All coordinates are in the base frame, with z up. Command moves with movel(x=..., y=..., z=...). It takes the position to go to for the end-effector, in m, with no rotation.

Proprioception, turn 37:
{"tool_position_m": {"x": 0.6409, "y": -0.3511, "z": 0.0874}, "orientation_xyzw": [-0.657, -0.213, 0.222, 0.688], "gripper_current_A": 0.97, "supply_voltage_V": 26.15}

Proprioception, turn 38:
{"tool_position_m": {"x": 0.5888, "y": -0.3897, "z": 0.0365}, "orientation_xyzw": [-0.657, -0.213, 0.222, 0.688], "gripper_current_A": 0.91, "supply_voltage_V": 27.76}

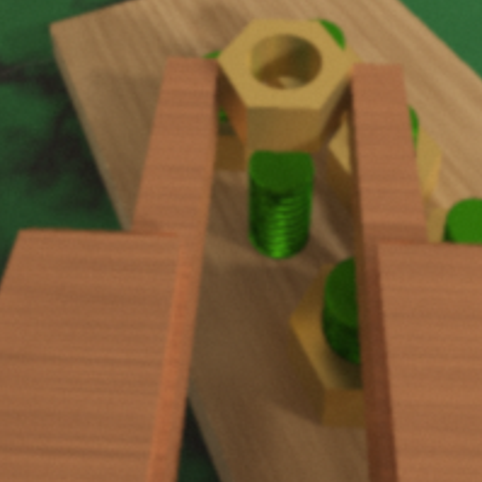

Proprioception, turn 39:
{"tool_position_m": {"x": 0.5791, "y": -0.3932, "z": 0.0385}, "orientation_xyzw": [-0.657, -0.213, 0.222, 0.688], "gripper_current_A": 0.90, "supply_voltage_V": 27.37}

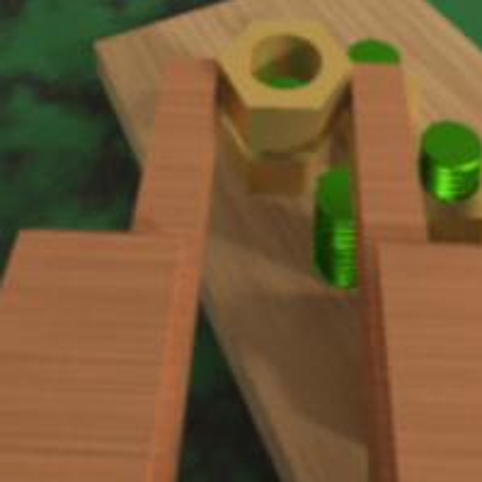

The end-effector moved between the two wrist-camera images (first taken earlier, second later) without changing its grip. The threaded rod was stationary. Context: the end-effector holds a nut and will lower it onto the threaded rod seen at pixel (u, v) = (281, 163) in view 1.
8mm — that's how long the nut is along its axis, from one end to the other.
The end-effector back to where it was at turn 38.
movel(x=0.5888, y=-0.3897, z=0.0365)
